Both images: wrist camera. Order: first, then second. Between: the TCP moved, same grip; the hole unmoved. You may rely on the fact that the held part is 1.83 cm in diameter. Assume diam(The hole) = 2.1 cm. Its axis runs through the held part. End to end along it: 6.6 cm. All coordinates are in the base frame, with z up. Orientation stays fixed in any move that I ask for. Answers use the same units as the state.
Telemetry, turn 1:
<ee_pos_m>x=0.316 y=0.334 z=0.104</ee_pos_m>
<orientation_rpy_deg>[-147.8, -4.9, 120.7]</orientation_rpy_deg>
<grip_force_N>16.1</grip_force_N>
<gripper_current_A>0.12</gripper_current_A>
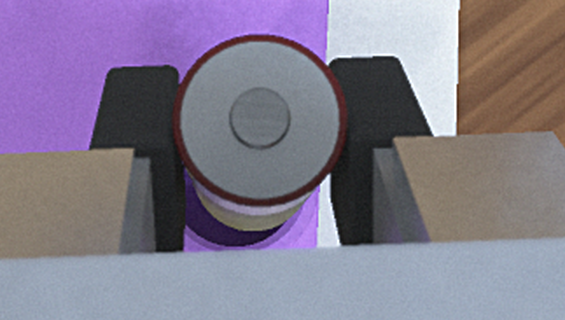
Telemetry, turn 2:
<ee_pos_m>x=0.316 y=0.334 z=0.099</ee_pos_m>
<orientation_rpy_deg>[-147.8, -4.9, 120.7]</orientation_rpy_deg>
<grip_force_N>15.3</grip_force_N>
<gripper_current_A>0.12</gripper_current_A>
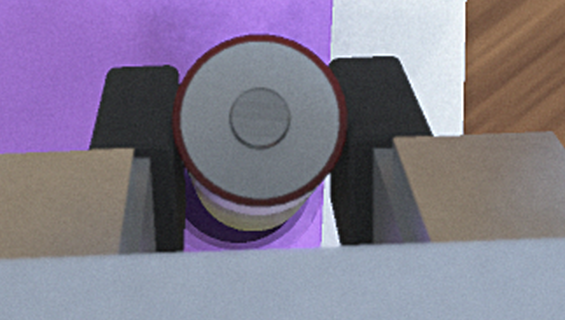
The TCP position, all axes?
x=0.316 y=0.334 z=0.099

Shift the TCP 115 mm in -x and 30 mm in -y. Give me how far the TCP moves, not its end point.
x=-0.115 y=-0.030 z=0.000
